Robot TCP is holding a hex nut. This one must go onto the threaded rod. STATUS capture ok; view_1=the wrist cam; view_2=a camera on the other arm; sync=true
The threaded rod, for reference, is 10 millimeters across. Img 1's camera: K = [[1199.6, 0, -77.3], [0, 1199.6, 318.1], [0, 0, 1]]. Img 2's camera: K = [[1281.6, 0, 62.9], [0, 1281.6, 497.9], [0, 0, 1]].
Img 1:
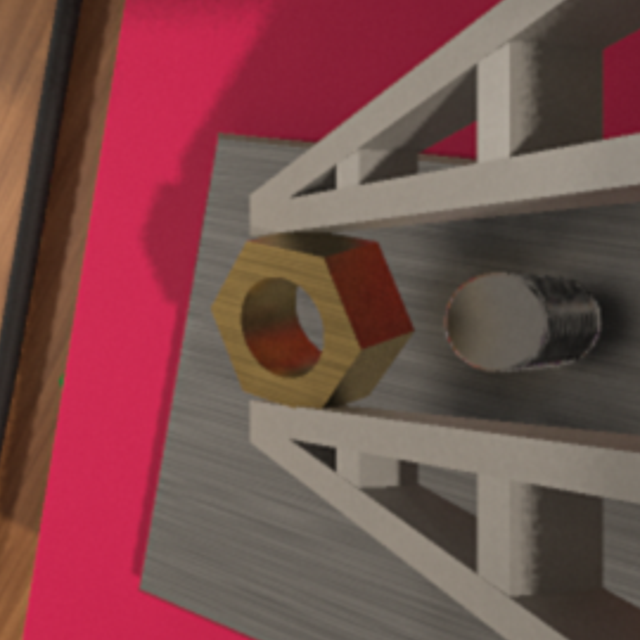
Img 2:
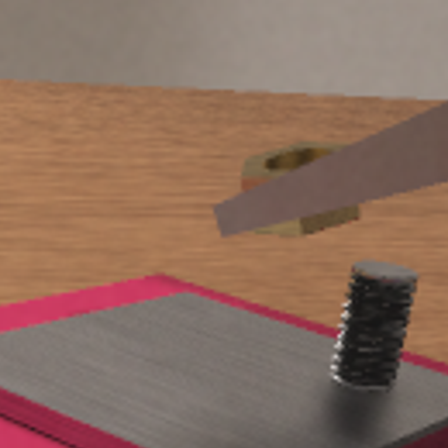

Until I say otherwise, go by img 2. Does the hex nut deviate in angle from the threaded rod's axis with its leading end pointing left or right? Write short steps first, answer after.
Leading end at [304, 216]
10 mm back along its center line: [297, 149]
If it were straight, that would be at [317, 147]
The difference has a component of 19.0 px left
At about 7.03 px/mm, that's 19.0 / 7.03 = 2.7 mm
Its rear end leans asin(2.7 / 10) = 16° that way, so its leading end points right
Final answer: Right

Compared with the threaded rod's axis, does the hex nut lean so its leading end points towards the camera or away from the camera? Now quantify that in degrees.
8 degrees away

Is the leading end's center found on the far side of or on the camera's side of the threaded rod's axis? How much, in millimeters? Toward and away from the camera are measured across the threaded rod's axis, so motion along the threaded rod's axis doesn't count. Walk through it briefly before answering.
Img 2: leading end at [304, 216], threaded rod at [385, 269]
Img 1: leading end at [336, 309], threaded rod at [493, 322]
Let g be the gap along the axis, d the offset away from img 2's camera, and s the offset to the right in img 2
s ≈ -12.8 mm
In img 2 it looks 5.6 mm out along the axis: 0.98 g + 0.22 d + 0.01 s = 5.6
In img 1 it looks -1.4 mm across the axis (down is positive): -0.96 d - 0.28 s = -1.4
Solving: g = 4.7 mm, d = 5.2 mm
Final answer: 5.2 mm to the far side

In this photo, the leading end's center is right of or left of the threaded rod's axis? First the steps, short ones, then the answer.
Leading end at [304, 216], threaded rod at [385, 269]
Gap along the axis ≈ 4.7 mm
Pushed straight on, it lands at [299, 247]
Its miss has a component of 89.0 px left
Scale that way ≈ 6.96 px/mm
Offset = 89.0 / 6.96 = 12.8 mm
Final answer: Left

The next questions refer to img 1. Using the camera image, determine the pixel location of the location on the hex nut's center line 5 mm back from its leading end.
[304, 320]

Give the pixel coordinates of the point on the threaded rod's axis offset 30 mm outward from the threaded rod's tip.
[354, 323]

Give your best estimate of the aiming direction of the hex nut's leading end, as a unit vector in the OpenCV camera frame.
[0.83, -0.21, 0.52]

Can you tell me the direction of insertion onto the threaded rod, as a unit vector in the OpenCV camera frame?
[0.71, 0.00, 0.71]

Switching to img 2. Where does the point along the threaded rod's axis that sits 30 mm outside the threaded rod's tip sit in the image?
[432, 49]

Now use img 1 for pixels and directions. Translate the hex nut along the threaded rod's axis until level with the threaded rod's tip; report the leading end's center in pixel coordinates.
[357, 310]
